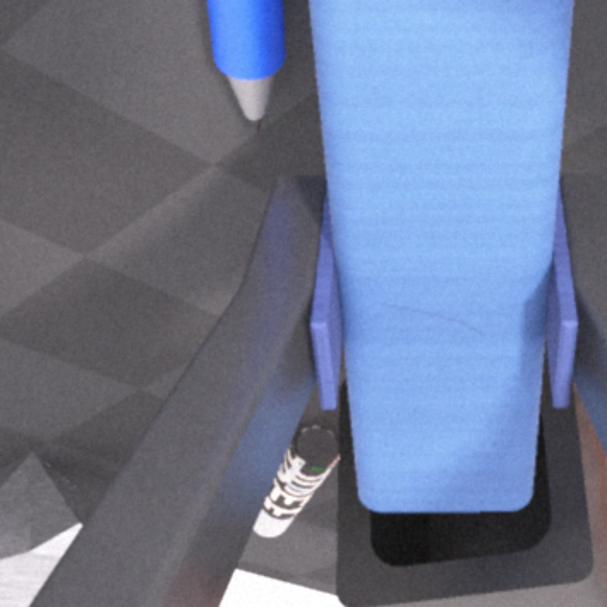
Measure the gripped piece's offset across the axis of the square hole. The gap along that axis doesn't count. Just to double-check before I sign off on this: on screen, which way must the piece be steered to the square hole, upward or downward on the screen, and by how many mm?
Downward, 0.7 mm

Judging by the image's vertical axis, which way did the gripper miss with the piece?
Up

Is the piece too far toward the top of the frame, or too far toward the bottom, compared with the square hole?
Too far toward the top

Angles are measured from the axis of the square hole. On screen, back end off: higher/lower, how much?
Higher, 13°

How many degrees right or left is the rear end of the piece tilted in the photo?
15° right.
